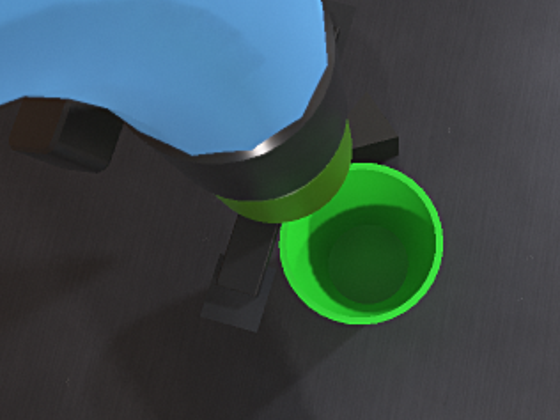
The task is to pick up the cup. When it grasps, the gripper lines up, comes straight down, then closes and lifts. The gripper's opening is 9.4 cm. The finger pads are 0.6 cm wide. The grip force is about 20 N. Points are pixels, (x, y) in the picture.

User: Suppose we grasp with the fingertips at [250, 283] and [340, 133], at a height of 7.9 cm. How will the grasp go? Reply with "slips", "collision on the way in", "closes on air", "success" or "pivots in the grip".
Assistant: slips
